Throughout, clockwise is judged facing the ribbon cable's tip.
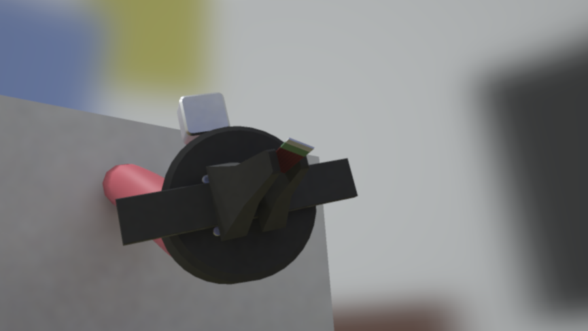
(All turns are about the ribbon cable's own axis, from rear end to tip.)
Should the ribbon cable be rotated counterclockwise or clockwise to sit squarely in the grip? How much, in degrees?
Counterclockwise, 30.6°
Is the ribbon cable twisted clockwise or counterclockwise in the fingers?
Clockwise
